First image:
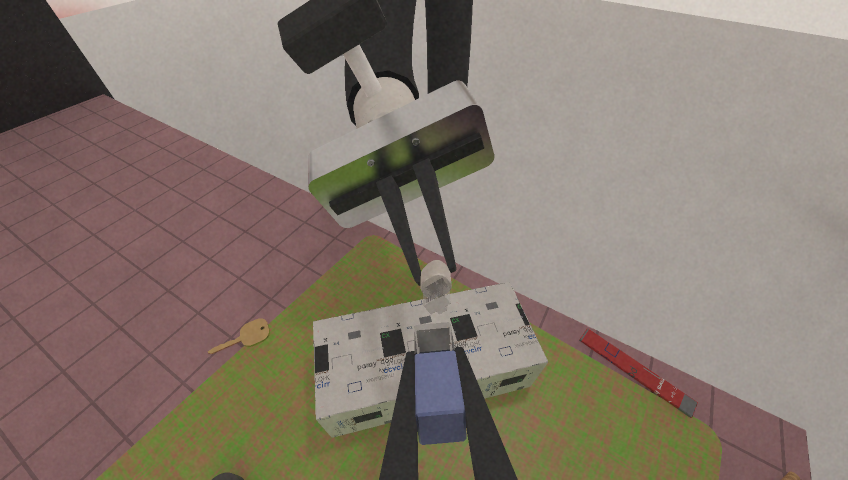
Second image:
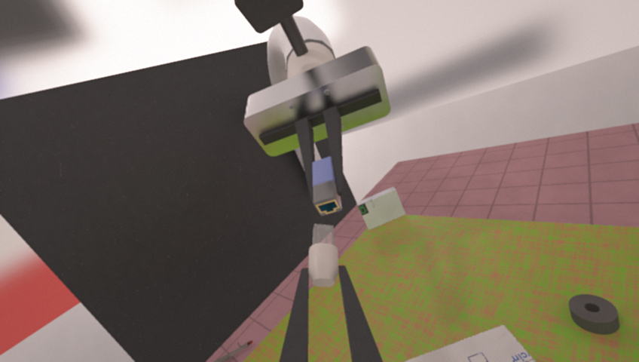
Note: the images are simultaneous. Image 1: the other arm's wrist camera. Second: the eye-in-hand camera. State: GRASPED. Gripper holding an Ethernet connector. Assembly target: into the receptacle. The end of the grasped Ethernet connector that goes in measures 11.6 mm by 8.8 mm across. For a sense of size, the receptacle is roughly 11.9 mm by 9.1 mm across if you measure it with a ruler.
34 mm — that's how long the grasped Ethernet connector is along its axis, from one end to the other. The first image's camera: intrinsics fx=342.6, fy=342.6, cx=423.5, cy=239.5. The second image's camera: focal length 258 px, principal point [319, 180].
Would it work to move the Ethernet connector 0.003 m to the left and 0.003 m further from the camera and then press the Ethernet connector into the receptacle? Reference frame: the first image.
Not yet. Swing the Ethernet connector's rear end 3° to the left, pivoting on its tip. Twist it 30° anticlockwise, as seen from its rear end. Then make that move, and slide it straight in.
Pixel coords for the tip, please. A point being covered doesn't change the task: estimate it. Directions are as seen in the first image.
[436, 304]
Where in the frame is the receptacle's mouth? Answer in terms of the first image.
[433, 337]
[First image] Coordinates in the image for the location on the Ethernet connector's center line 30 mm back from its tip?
[435, 272]
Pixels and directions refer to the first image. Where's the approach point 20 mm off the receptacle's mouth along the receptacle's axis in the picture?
[431, 309]
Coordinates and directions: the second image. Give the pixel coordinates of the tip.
[323, 227]
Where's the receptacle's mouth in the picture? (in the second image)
[327, 206]
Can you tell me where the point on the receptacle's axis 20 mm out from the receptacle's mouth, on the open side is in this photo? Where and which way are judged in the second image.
[329, 231]
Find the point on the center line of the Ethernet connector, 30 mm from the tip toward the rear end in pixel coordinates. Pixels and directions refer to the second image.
[323, 274]
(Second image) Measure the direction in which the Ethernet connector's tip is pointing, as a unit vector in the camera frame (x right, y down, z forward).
[0.01, -0.69, 0.72]
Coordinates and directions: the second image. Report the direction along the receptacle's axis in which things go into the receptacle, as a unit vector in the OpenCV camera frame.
[-0.04, -0.68, 0.73]
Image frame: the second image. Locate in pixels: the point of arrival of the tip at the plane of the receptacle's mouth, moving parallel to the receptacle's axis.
[321, 204]
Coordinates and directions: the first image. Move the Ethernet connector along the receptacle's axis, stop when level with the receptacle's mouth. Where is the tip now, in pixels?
[439, 330]
